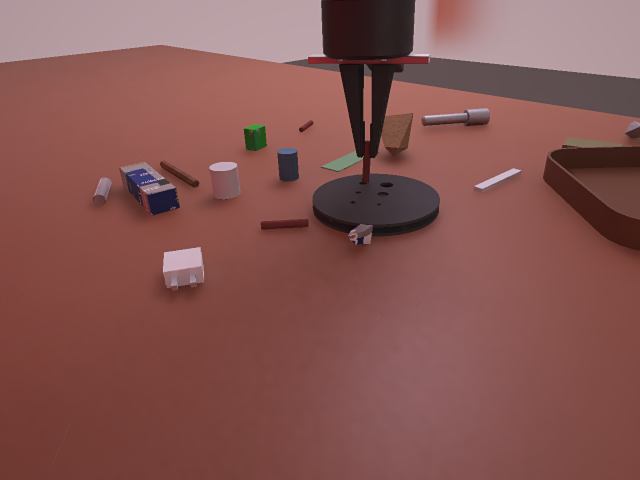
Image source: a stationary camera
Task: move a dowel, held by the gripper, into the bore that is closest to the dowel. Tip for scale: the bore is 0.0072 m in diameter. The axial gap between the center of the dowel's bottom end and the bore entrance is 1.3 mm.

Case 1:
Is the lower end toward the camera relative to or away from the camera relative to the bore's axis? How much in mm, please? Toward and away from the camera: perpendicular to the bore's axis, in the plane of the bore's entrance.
Hard to tell from this view: somewhere between 4 mm toward and 7 mm away. I'd look again from closer, or from another side.

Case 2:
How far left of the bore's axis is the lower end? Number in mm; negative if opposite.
-3

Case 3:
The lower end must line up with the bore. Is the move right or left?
left

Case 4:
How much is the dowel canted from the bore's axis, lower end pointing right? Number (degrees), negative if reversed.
-2

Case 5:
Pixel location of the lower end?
(365, 182)

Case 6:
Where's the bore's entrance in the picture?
(362, 183)

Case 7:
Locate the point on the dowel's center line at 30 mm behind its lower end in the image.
(367, 151)

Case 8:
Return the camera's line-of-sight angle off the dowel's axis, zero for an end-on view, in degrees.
68°

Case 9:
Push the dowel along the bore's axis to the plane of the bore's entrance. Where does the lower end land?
(365, 183)
